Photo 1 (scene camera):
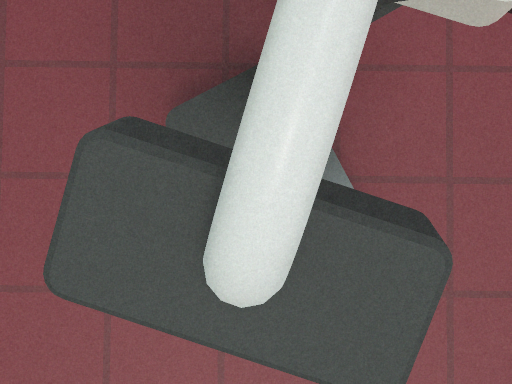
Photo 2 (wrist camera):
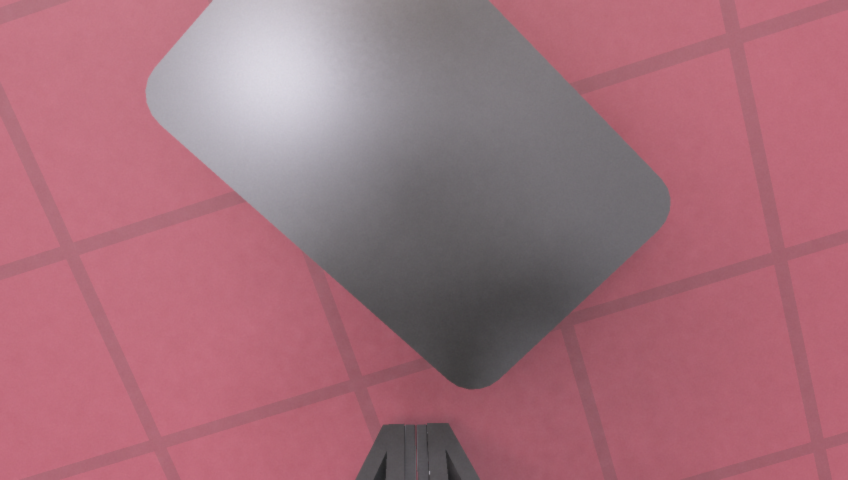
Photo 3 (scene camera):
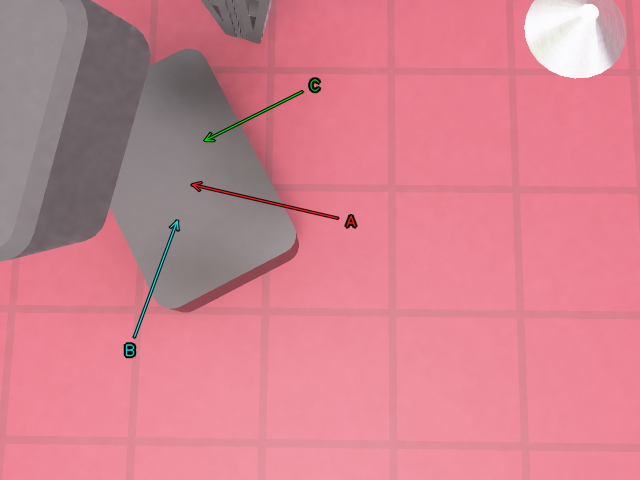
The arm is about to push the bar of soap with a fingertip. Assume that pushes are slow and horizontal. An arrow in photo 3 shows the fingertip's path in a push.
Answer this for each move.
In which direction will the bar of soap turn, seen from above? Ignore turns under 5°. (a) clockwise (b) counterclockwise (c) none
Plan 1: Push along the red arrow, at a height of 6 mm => a
